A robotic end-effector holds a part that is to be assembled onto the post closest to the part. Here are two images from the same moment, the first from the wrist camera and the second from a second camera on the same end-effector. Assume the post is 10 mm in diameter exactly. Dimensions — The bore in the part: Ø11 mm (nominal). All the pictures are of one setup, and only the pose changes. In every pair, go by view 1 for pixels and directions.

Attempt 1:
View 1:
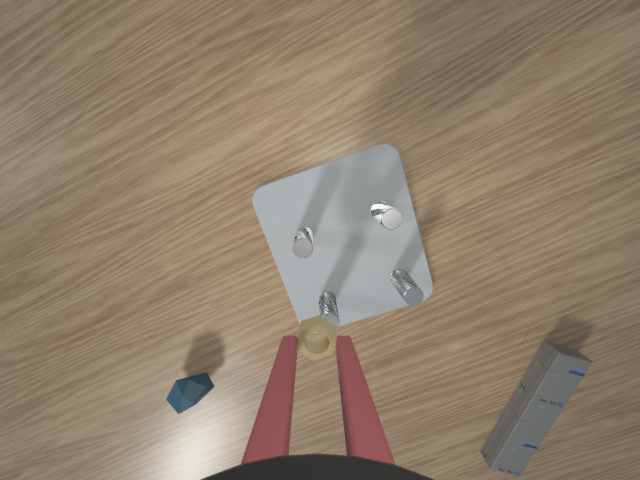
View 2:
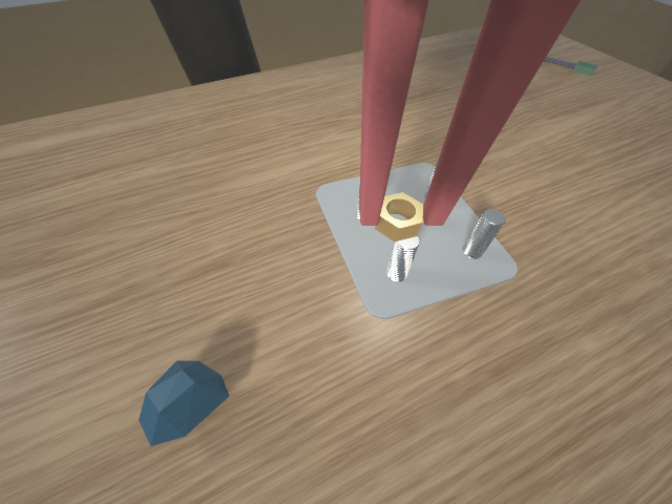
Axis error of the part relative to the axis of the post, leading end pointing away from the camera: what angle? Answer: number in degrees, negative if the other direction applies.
-1.1
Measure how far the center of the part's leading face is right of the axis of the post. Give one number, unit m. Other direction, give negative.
-0.0066

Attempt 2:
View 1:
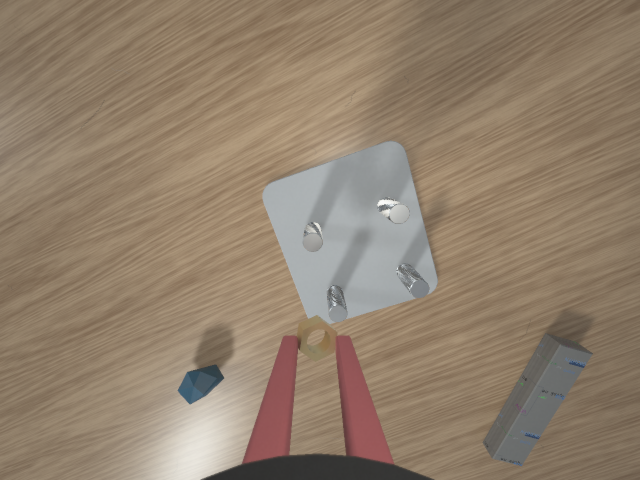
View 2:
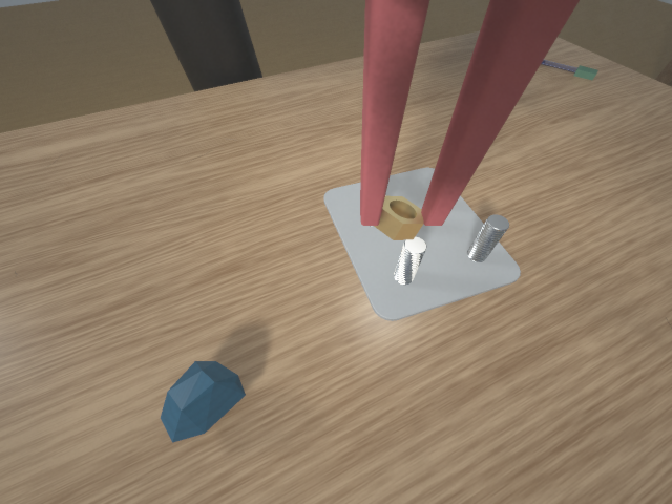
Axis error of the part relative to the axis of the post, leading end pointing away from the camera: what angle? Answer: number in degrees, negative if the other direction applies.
8.5
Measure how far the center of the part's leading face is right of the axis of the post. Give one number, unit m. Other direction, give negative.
-0.0126
